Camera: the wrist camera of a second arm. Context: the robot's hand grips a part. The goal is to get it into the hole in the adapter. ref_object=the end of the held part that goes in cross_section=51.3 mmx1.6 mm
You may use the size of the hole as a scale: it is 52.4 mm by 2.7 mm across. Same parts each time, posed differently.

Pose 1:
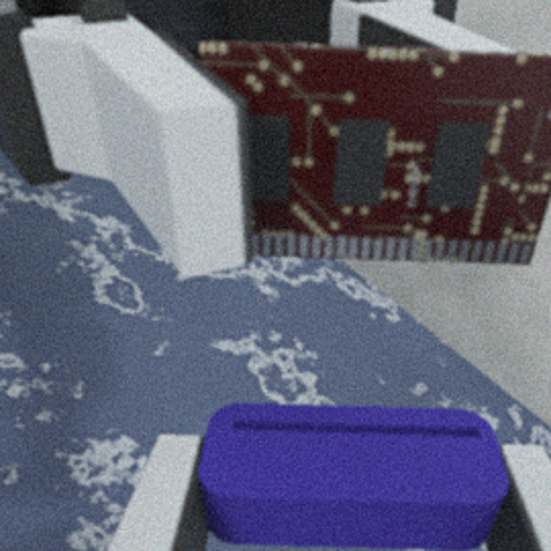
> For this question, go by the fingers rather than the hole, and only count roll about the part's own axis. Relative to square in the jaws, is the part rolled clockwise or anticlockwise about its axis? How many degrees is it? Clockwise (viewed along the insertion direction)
Clockwise, 27 deg
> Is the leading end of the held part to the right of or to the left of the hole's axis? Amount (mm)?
0 mm
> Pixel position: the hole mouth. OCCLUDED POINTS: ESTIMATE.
(355, 428)

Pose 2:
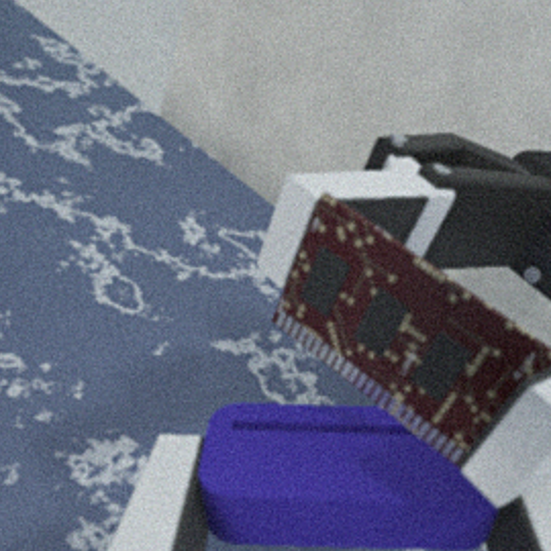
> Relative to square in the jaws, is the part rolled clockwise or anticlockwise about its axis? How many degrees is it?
Anticlockwise, 12 deg
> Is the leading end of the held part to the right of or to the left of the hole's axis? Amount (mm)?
Right, 1 mm
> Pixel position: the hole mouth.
(355, 428)
